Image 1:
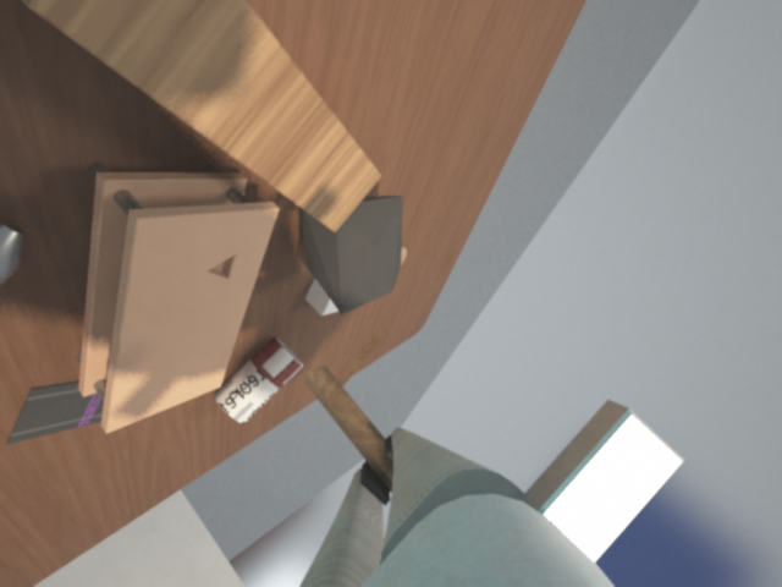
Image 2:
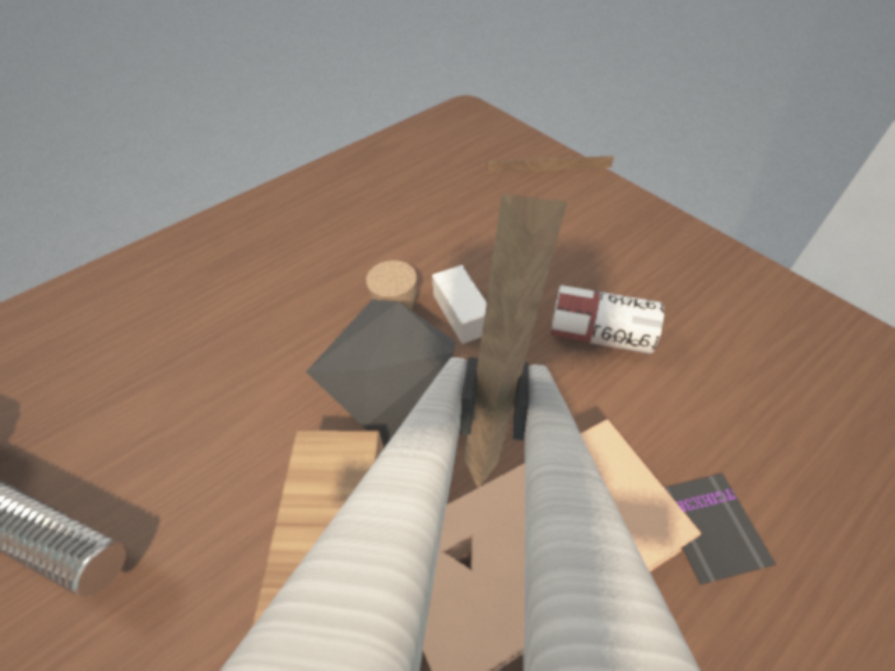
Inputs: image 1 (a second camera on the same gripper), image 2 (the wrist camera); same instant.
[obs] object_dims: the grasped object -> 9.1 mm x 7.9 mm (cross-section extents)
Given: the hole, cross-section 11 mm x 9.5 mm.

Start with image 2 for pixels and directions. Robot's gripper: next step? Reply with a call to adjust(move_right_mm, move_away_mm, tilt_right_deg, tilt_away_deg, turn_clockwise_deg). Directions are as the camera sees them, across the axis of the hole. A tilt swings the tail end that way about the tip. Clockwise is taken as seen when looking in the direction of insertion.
adjust(-4.7, -8.4, -4, 0, -35)
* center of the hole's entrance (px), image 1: (224, 269)
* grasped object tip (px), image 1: (311, 373)
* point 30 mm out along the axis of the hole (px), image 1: (274, 323)
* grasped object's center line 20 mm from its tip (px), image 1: (349, 419)
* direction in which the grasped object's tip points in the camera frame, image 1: [-0.65, -0.67, 0.36]
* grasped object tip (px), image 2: (480, 470)
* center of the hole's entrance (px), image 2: (462, 552)
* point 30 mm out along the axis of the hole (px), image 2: (461, 523)
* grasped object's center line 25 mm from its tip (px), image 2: (489, 425)
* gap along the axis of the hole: 0.0482 m
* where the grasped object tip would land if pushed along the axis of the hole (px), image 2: (477, 527)
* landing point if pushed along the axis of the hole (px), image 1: (230, 284)

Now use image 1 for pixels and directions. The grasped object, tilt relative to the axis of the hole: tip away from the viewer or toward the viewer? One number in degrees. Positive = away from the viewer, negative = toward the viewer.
-1
